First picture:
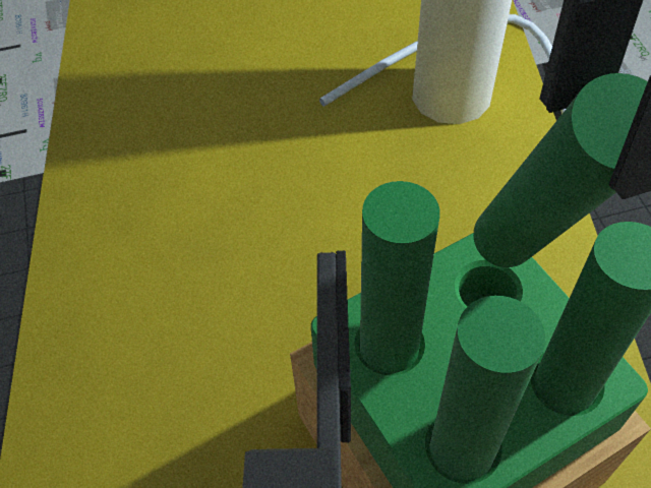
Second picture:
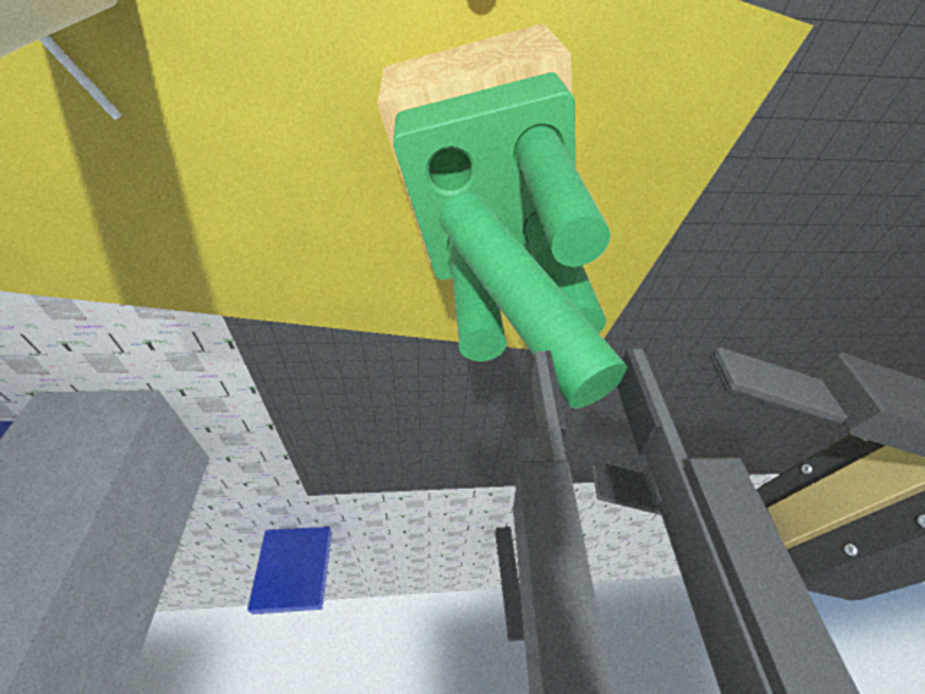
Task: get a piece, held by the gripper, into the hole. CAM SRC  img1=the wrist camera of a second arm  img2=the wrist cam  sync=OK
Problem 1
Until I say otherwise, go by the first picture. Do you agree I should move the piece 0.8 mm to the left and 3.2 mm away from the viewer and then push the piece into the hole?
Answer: No. Tilt the piece's tail end 9° to the left and 19° away from the viewer, pivoting on its tip. Then make that move, and push it straight in.
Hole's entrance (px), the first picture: [488, 288]
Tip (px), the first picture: [505, 236]
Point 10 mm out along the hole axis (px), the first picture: [491, 275]
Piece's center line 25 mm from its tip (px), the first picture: [522, 219]
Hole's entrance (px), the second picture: [450, 172]
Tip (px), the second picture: [461, 213]
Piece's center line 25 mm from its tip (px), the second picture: [483, 241]
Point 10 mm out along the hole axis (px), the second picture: [451, 180]
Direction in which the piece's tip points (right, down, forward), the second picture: [-0.43, -0.71, 0.56]
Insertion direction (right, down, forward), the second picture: [-0.08, -0.73, 0.68]
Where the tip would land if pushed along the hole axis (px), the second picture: [455, 174]
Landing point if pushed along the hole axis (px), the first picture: [488, 294]
